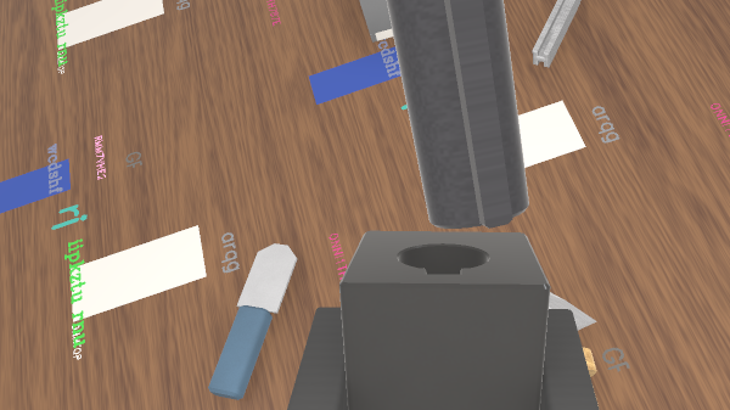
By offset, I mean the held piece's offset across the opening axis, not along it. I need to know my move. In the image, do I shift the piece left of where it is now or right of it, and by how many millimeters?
Left of it, 6.4 mm

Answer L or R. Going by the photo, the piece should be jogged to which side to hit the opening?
L

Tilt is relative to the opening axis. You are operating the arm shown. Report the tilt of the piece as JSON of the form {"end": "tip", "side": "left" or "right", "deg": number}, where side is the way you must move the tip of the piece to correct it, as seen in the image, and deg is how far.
{"end": "tip", "side": "left", "deg": 10.9}

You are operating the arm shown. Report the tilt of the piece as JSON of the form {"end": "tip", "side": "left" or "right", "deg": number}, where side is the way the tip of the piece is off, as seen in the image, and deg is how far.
{"end": "tip", "side": "right", "deg": 10.9}

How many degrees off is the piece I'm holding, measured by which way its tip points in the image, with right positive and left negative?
10.9°

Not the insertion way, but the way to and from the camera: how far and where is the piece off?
23.4 mm too close to the camera
